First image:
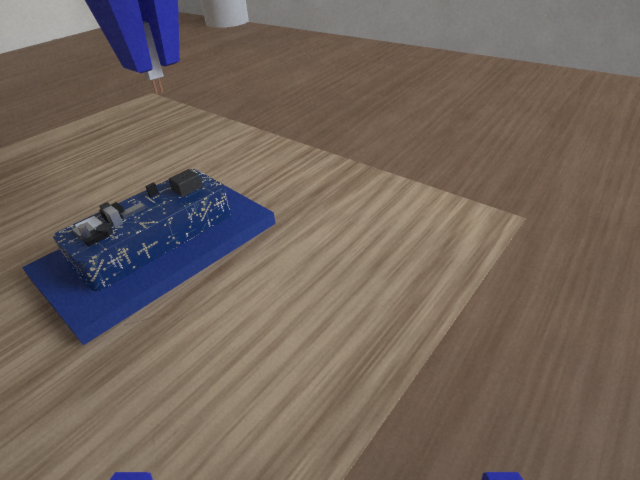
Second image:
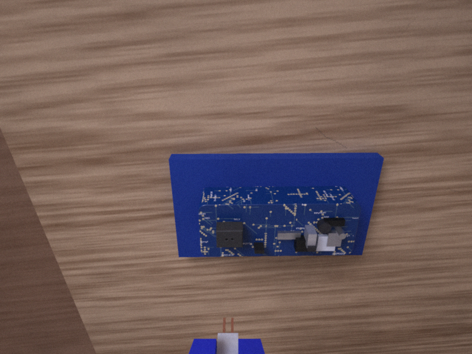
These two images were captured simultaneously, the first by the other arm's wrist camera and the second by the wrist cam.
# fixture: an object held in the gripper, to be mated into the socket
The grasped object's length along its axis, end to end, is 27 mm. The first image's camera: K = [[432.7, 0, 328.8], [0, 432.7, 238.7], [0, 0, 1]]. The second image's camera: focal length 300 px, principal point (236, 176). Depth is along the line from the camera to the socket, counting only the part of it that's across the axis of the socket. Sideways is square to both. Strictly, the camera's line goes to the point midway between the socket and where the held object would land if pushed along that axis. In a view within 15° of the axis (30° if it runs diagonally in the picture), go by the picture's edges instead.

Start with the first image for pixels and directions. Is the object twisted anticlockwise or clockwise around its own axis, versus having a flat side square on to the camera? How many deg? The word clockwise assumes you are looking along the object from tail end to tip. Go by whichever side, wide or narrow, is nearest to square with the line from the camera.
Can't tell exactly from this view: probably between 8° anticlockwise and 65° anticlockwise. A closer look or another angle would help.
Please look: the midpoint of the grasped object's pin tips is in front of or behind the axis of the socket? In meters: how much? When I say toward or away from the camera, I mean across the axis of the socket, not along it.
behind, 0.0006 m
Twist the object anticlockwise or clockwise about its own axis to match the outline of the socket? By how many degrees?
Can't tell exactly from this view: somewhere between 7° clockwise and 30° anticlockwise. A closer look or another angle would help.
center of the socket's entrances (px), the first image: (183, 176)
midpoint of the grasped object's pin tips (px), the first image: (159, 92)
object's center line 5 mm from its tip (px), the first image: (155, 80)
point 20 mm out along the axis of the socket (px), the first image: (172, 137)
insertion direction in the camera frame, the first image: [0.04, 0.77, 0.63]
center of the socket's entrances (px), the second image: (229, 239)
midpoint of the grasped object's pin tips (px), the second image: (228, 318)
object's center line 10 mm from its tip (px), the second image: (227, 348)
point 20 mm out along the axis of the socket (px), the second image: (229, 271)
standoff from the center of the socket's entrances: 0.0404 m
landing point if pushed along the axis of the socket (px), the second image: (228, 240)
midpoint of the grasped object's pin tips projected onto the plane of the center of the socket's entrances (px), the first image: (183, 175)
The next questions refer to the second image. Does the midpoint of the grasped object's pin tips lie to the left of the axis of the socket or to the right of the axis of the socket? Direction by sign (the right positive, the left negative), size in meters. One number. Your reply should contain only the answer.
-0.0003
